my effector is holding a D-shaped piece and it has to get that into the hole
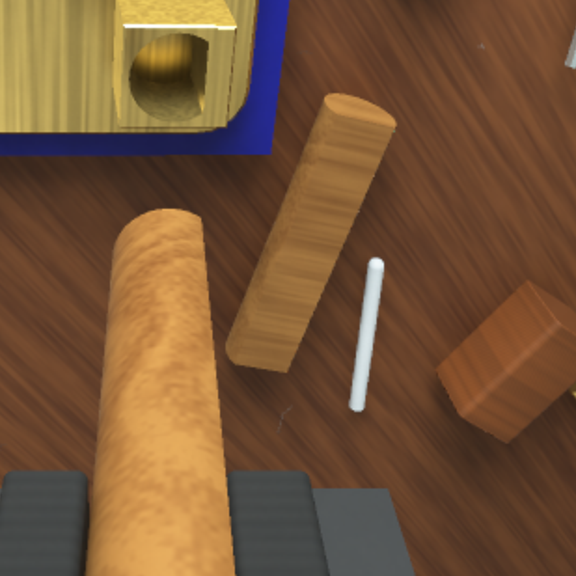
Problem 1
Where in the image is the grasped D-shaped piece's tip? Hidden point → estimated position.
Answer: (168, 259)

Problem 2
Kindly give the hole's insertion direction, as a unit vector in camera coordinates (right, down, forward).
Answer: [-0.10, -0.46, 0.88]

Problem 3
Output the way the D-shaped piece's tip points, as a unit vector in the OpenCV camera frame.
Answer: [0.00, -0.37, 0.93]

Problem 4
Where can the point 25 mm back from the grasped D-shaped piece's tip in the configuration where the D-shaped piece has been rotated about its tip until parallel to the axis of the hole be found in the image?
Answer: (190, 365)

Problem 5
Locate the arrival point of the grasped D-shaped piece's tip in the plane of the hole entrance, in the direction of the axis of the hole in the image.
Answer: (142, 130)

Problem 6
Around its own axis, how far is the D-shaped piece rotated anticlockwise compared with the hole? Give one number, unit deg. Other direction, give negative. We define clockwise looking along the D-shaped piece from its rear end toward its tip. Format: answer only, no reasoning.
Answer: 3

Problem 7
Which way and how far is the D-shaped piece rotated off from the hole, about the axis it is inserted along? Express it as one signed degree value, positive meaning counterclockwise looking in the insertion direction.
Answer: +3°

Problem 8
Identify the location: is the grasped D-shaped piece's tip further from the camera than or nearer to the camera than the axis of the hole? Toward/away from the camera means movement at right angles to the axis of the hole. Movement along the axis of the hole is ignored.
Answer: Further

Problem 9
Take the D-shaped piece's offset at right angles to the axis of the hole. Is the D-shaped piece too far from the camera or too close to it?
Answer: Too far from the camera, by 9.0 mm.

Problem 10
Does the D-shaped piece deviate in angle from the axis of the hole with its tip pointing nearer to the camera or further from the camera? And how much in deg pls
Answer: Further, 7°

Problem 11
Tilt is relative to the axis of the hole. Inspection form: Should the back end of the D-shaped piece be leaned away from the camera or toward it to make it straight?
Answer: The back end should be leaned 7° away from the camera.

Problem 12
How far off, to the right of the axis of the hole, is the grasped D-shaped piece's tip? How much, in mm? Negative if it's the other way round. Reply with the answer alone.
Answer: -9.0

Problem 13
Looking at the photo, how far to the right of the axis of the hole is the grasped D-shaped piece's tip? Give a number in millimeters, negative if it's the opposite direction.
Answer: -9.0
